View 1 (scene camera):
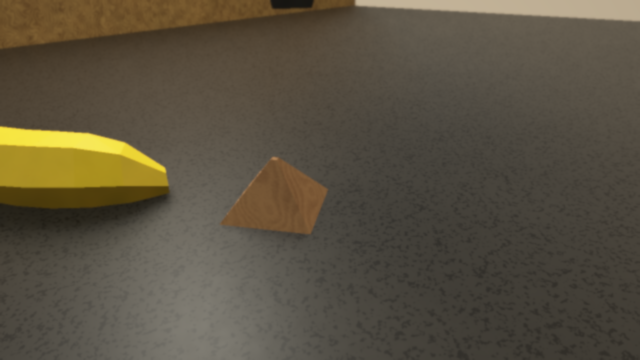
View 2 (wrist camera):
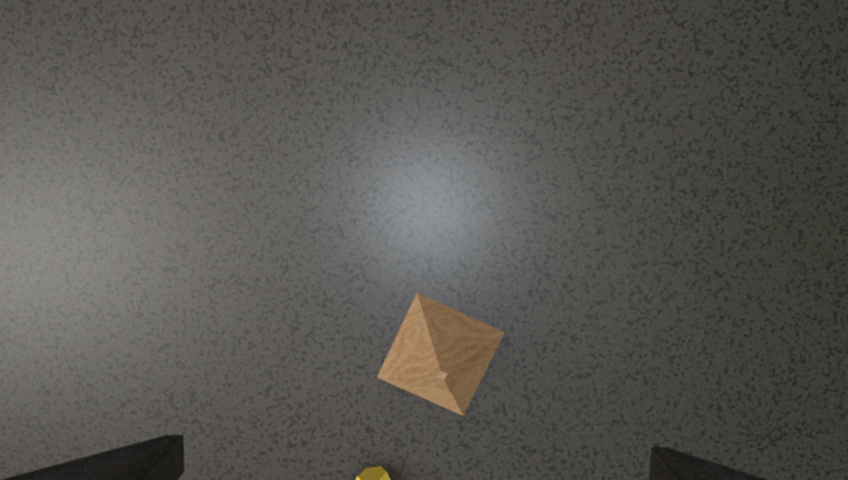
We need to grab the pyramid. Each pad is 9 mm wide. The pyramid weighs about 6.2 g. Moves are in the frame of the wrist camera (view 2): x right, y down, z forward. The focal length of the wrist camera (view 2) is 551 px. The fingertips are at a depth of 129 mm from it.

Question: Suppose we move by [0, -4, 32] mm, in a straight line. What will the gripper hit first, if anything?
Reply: Nothing

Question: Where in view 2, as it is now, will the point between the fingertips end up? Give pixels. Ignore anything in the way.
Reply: [418, 402]

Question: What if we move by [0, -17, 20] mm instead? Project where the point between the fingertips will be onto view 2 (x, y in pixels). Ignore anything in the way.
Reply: [418, 365]

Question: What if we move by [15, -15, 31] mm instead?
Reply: [470, 363]
